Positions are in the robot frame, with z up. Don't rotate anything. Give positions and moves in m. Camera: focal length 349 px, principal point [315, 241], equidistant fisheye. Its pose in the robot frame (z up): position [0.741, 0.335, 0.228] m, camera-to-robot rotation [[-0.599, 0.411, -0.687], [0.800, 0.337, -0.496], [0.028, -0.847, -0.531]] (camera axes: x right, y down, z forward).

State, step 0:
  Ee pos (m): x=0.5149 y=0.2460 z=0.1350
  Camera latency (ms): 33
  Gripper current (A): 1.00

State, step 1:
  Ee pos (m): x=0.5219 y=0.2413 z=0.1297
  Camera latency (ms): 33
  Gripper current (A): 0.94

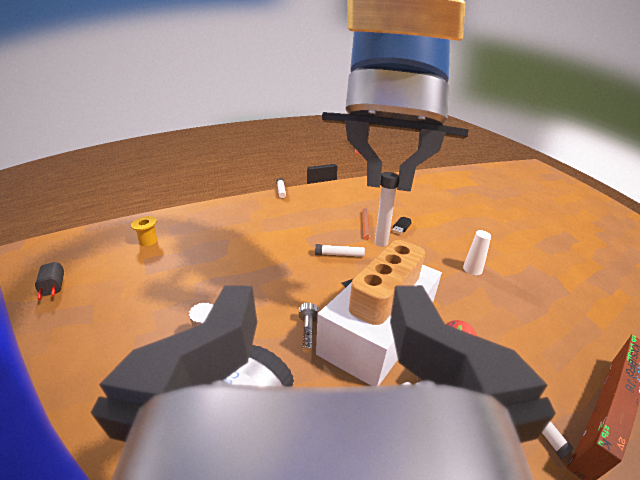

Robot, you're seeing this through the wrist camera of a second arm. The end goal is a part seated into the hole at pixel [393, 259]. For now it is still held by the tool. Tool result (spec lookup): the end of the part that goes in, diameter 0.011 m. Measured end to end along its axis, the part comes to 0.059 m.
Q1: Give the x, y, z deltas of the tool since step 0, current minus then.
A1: x=0.0070 y=-0.0047 z=-0.0053
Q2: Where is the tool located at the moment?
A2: x=0.5219 y=0.2413 z=0.1297
